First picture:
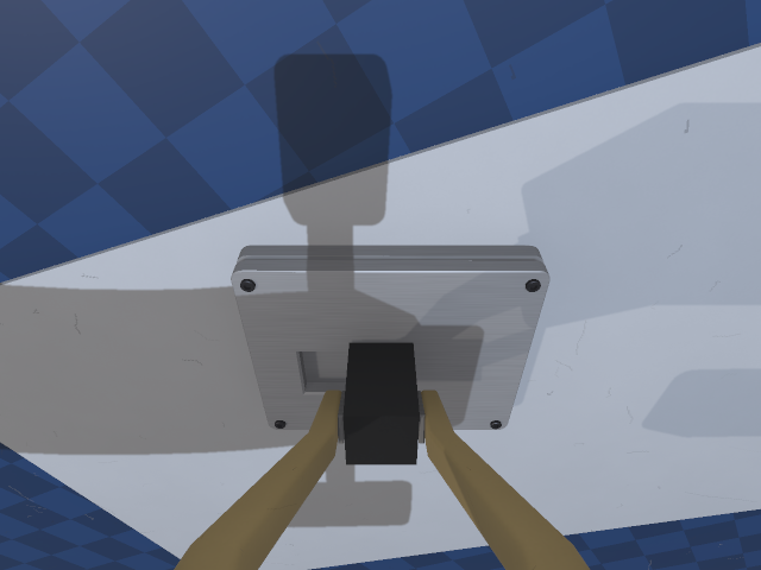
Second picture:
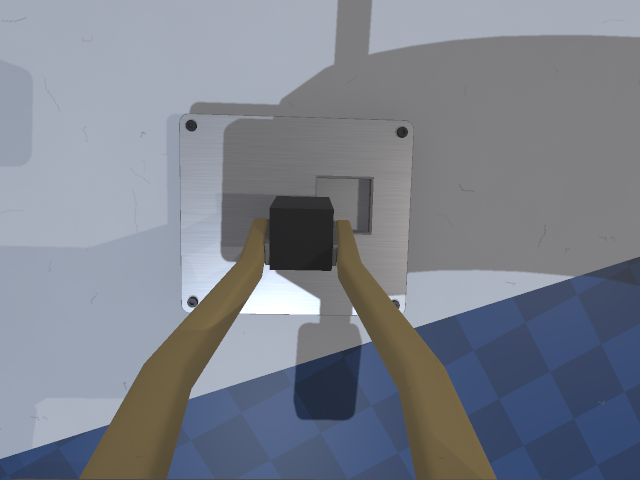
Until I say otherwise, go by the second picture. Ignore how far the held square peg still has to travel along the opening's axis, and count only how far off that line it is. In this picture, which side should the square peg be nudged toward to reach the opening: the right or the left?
It should be nudged toward the right.

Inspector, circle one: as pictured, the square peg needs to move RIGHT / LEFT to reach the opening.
Right

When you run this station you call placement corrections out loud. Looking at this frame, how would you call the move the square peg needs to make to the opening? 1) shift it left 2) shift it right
2

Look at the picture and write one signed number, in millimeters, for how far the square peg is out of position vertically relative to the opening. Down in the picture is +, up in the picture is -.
+7.5 mm

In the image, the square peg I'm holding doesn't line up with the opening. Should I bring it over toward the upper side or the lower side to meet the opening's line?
upper

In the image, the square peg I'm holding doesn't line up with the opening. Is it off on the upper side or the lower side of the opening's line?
lower

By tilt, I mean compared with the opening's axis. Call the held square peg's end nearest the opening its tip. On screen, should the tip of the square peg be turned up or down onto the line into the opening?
down

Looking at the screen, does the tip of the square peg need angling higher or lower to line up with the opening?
Lower
